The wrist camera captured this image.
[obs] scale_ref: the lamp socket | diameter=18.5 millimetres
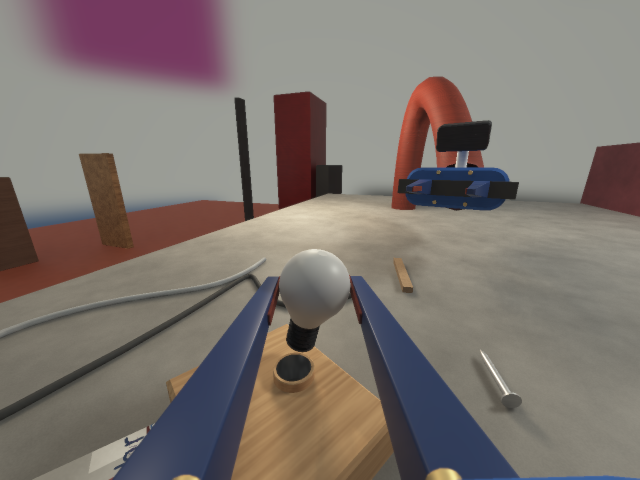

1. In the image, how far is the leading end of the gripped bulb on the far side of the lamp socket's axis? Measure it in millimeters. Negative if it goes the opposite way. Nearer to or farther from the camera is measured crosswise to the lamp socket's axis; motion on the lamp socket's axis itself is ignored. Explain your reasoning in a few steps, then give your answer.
Bottom at [300, 341], lamp socket at [293, 366]
Gap along the axis ≈ 7.3 mm
Pushed straight in, it lands at [300, 351]
Its miss has a component of 14.5 px further from the camera
Scale that way ≈ 1.34 px/mm
Offset = 14.5 / 1.34 = 10.8 mm
Final answer: 10.8
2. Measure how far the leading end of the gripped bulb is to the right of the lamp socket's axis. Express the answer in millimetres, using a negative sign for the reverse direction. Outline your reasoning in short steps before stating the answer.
Bottom at [300, 341], lamp socket at [293, 366]
Gap along the axis ≈ 7.3 mm
Pushed straight in, it lands at [300, 351]
Its miss has a component of 7.3 px to the right
Scale that way ≈ 1.83 px/mm
Offset = 7.3 / 1.83 = 4.0 mm
Final answer: 4.0
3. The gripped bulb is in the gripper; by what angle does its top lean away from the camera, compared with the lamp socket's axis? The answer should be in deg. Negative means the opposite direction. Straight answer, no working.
-7
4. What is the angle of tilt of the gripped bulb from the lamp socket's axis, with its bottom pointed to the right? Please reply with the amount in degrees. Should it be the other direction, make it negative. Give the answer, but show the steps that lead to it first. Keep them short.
Bottom at [300, 341]
50 mm back along its center line: [320, 264]
If it were straight, that would be at [298, 257]
The difference has a component of 21.0 px to the right
At about 2.01 px/mm, that's 21.0 / 2.01 = 10.4 mm
Its top leans asin(10.4 / 50) = 12° that way, so its bottom points to the left
Final answer: -12
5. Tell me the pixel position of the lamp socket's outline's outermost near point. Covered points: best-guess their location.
[294, 381]
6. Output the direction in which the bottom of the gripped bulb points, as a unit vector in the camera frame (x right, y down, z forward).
[-0.22, 0.90, 0.37]
